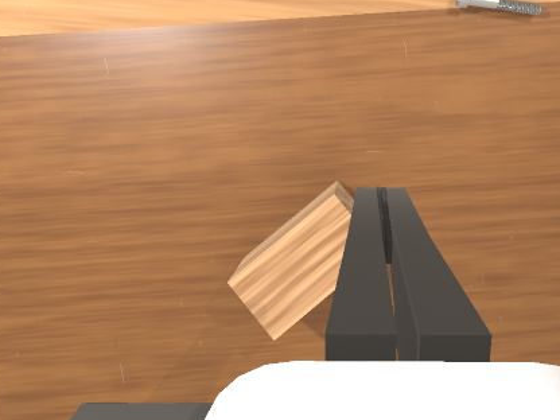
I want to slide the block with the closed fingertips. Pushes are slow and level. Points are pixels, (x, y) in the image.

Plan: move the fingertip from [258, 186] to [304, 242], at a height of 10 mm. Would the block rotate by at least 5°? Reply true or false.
false

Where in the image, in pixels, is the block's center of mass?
[308, 254]

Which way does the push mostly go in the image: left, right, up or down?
down
